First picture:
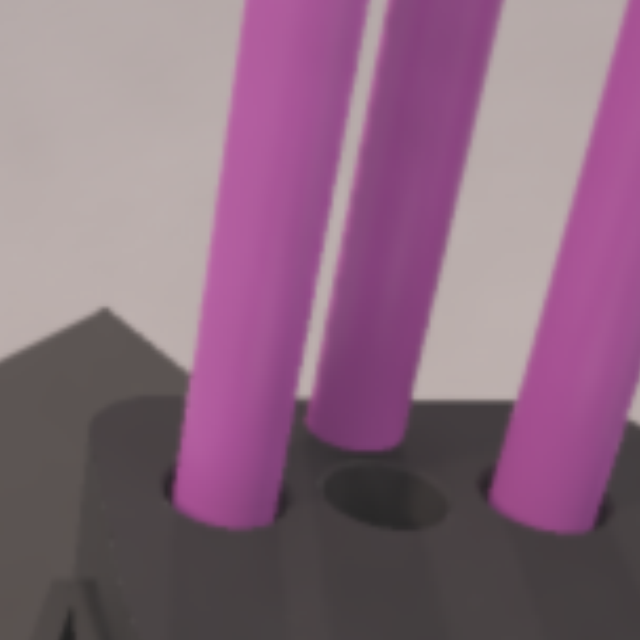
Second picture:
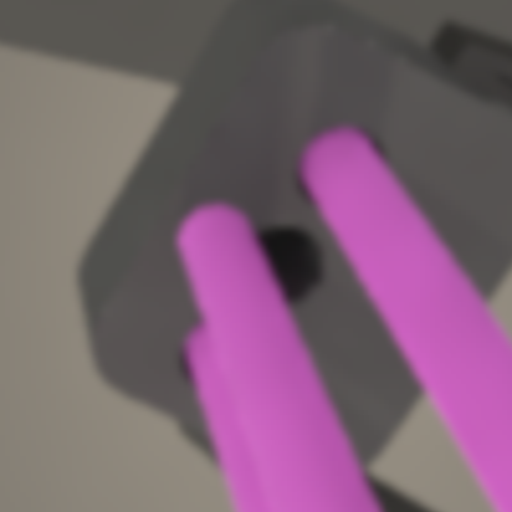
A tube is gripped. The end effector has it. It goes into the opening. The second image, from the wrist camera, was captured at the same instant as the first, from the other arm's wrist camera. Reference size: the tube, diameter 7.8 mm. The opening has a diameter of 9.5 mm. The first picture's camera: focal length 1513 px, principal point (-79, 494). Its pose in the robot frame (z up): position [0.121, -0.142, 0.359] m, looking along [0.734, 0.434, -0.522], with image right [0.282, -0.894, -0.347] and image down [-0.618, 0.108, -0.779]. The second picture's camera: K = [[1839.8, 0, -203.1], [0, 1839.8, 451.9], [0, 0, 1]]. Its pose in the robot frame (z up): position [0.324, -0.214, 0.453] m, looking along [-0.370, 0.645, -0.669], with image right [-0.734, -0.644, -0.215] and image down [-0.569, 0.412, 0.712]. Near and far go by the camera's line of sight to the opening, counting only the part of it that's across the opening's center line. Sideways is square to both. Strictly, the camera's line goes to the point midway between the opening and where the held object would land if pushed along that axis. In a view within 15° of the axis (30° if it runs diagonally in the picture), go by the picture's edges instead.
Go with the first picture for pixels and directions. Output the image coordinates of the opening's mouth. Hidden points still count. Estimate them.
(386, 493)

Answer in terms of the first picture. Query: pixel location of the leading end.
(354, 426)

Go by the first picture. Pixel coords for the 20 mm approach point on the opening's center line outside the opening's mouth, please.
(441, 255)

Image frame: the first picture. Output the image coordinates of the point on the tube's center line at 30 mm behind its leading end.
(431, 64)

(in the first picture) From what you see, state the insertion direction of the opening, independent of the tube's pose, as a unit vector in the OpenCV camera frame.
[-0.03, 0.84, 0.54]

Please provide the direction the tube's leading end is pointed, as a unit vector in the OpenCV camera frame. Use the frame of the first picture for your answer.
[-0.03, 0.84, 0.54]

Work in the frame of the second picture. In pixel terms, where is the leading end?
(215, 238)

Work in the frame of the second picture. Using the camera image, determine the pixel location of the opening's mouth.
(281, 265)

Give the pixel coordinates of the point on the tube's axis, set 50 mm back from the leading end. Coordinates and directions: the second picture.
(290, 427)

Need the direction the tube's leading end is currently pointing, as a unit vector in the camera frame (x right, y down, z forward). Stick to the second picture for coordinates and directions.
[0.07, -0.44, 0.90]

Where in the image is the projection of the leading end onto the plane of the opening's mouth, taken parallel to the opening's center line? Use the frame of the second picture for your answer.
(213, 236)

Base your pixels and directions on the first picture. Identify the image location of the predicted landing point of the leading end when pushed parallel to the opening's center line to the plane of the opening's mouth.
(352, 436)

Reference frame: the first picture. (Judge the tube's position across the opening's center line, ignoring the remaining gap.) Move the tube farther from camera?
No

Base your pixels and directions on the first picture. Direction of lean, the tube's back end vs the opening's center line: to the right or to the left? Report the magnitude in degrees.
0.0°

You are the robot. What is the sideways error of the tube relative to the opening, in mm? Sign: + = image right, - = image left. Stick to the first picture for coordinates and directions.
-4 mm

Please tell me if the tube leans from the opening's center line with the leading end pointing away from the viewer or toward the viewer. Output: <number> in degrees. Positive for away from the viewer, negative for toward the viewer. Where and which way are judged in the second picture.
0.0
